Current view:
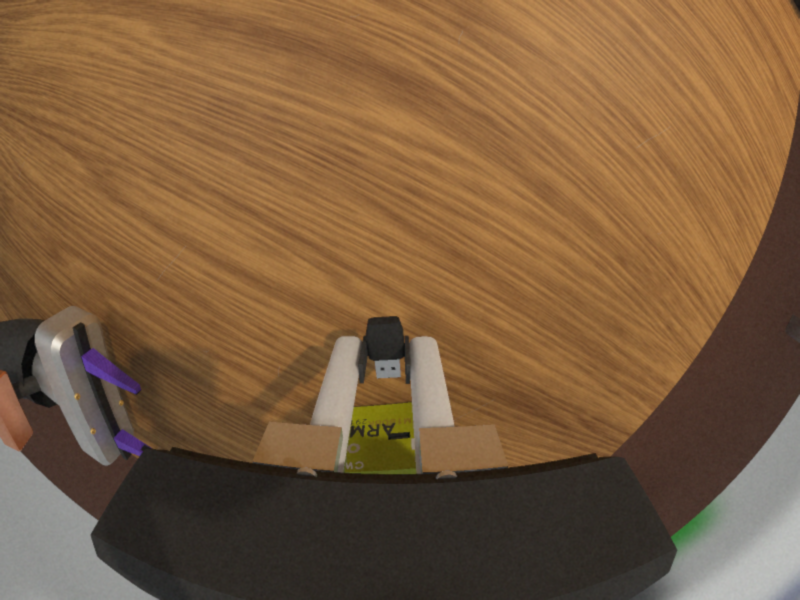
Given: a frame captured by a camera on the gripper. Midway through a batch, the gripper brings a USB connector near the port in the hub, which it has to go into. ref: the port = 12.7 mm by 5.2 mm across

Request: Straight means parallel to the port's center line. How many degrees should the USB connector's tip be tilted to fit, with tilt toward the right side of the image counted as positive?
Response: 3°
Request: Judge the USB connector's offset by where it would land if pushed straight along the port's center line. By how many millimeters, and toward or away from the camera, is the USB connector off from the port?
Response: 1.6 mm away from the camera.
